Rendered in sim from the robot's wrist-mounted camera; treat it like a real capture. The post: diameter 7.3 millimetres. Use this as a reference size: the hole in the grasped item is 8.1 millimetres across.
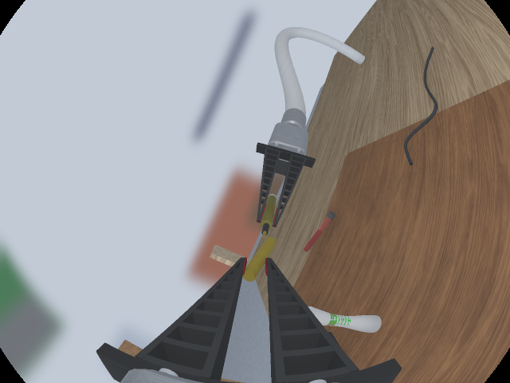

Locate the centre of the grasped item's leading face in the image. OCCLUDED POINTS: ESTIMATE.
(271, 241)
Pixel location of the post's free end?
(263, 237)
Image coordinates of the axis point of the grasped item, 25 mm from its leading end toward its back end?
(261, 257)
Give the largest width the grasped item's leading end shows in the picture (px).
11
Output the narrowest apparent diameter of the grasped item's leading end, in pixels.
9
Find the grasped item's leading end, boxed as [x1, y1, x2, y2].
[266, 236, 276, 246]
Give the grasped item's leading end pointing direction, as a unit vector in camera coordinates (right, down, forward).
[0.40, -0.30, 0.87]
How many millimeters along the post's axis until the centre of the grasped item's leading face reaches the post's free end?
2 mm
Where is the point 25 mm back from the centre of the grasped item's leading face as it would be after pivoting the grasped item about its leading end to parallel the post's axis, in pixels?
(268, 257)
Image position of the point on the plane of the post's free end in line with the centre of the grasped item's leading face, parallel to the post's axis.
(271, 240)
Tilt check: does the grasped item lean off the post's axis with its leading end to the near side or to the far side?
Near side
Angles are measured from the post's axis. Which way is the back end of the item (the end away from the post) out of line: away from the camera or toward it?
Away from the camera
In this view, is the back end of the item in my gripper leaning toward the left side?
Yes
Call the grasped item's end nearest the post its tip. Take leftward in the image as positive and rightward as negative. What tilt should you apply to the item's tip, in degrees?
14°
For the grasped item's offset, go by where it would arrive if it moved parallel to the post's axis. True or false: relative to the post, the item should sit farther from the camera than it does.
False
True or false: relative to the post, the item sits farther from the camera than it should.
True
